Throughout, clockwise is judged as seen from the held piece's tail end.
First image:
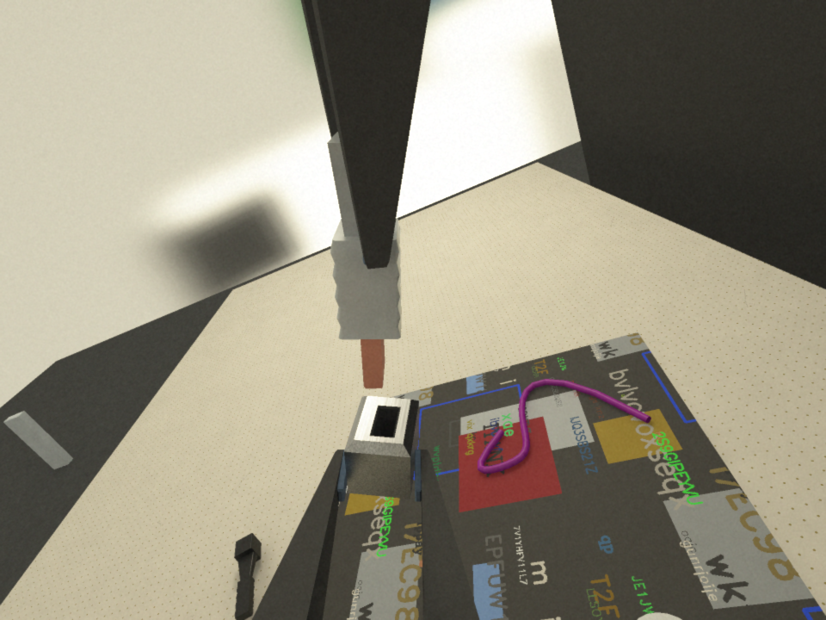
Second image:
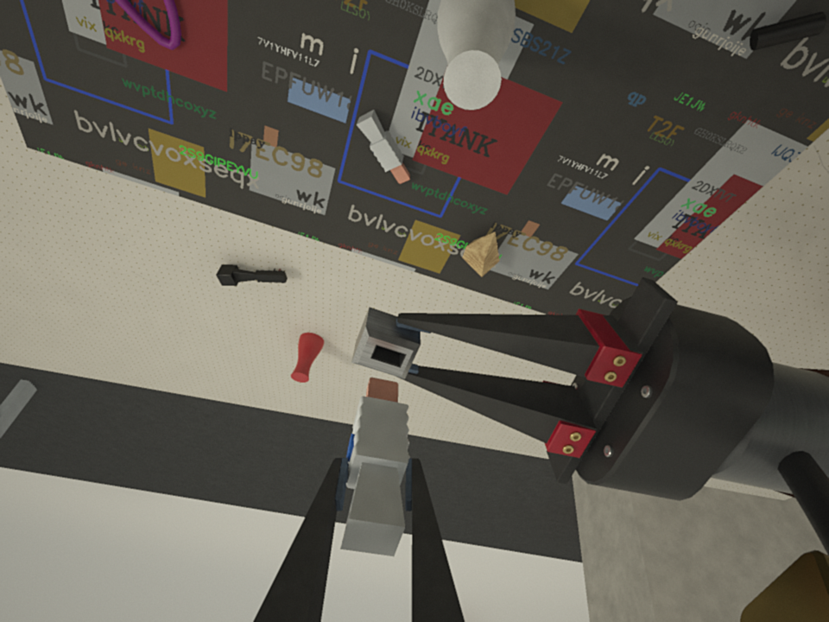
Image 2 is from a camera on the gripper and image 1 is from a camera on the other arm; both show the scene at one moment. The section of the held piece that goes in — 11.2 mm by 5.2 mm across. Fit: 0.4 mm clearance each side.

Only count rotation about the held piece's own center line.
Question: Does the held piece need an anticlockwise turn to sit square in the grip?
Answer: Yes

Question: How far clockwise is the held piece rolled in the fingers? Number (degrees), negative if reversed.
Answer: 14
